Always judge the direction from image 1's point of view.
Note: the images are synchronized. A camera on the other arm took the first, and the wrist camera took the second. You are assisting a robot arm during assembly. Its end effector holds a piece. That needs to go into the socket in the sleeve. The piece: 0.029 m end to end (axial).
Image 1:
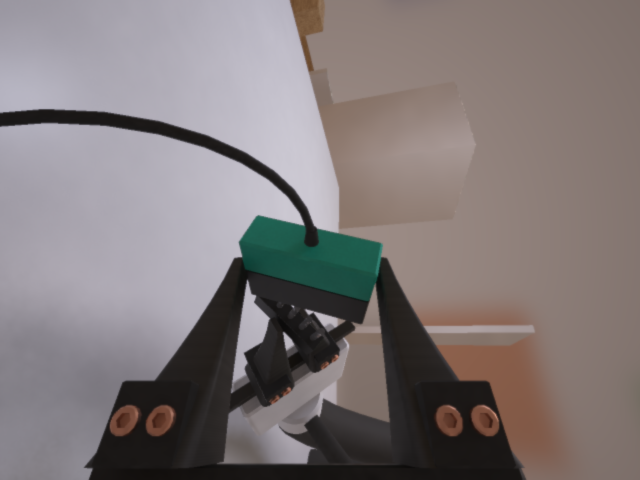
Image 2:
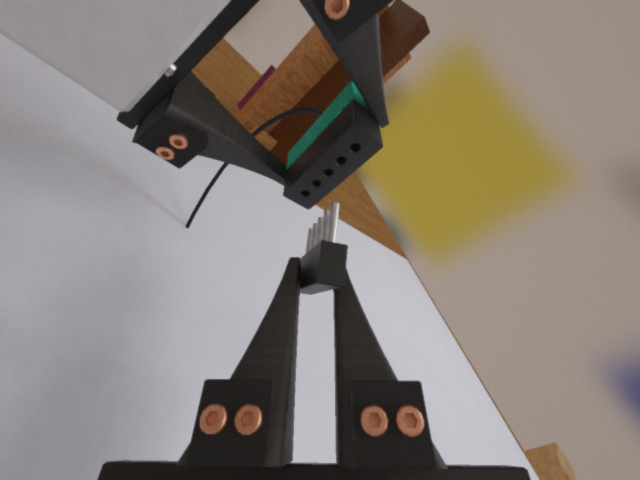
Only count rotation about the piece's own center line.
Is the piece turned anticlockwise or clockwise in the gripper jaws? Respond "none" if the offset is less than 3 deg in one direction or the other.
Anticlockwise
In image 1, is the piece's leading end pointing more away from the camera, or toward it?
Toward
